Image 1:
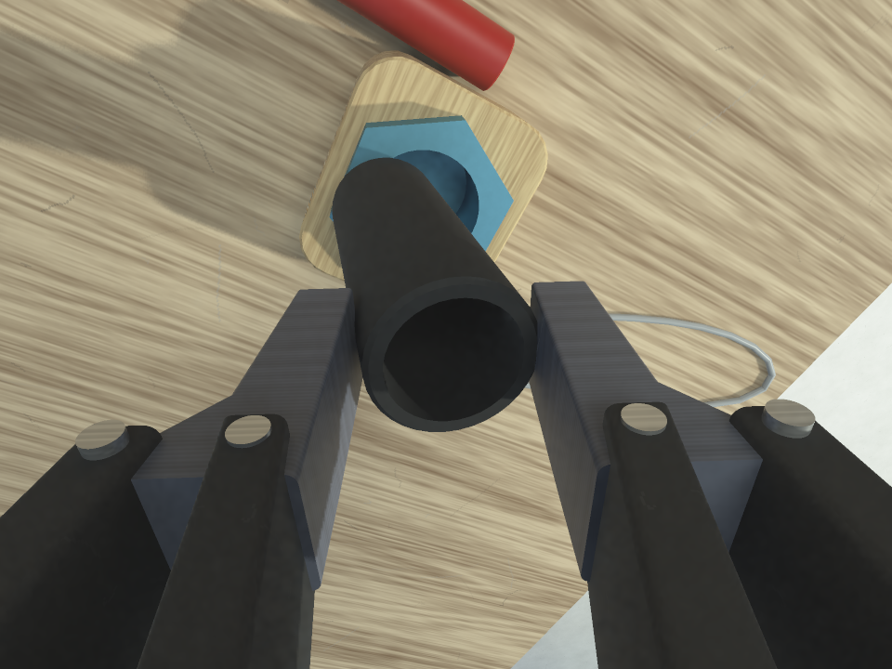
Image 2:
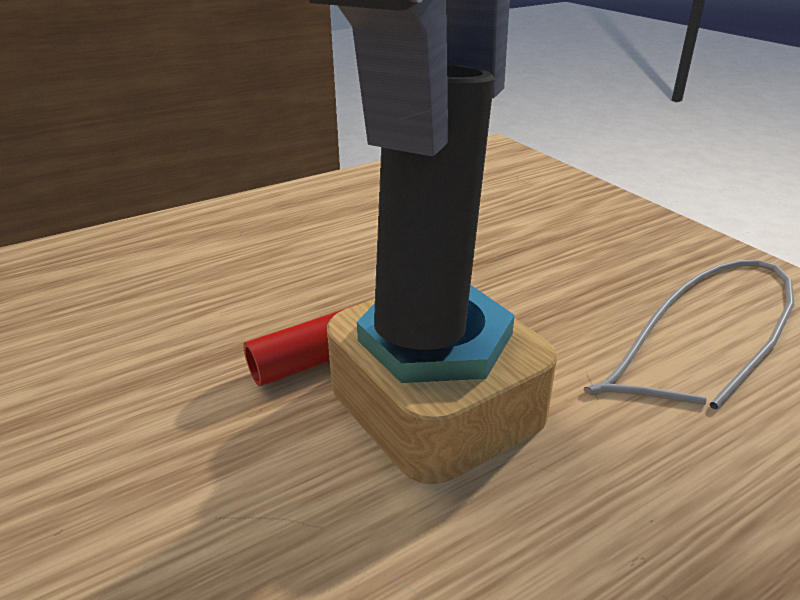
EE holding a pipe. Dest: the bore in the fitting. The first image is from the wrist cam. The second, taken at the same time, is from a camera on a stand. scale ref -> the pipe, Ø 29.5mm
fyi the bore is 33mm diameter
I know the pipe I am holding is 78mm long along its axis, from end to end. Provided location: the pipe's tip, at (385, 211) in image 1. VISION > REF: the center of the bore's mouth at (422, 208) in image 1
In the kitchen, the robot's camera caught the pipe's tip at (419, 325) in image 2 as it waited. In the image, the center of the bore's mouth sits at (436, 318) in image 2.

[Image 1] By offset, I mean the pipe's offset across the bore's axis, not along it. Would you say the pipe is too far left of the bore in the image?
Yes

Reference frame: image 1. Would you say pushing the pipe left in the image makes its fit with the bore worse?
Yes
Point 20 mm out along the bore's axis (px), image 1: (428, 232)
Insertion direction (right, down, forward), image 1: [-0.11, -0.51, 0.85]

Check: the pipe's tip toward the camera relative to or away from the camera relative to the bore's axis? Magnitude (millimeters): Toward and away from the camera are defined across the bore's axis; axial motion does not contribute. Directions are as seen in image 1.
1.9 mm toward

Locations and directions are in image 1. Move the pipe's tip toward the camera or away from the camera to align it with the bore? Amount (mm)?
1.9 mm away
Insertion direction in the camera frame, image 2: [0.00, 0.84, 0.55]
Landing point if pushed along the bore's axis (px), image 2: (419, 334)
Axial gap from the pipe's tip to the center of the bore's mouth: 3.5 mm

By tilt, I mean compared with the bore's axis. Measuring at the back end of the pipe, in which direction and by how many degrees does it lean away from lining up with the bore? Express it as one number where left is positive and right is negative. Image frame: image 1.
-6.9°
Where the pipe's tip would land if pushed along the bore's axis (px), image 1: (385, 207)
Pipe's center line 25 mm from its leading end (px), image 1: (400, 243)
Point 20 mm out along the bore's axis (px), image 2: (437, 267)
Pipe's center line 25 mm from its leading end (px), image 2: (425, 254)

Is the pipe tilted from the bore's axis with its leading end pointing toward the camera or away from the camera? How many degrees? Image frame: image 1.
1.0 deg toward

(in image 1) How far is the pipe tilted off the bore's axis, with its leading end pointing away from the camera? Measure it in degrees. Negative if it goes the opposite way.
-1.0

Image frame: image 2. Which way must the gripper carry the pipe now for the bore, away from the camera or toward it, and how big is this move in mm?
Away from the camera, 9.2 mm.

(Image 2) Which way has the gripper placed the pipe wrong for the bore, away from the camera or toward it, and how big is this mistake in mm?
Toward the camera, 9.2 mm.

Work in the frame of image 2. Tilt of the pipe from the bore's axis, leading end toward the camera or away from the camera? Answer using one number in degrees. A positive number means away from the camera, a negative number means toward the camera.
-6.2

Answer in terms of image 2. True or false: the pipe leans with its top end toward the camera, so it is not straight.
False
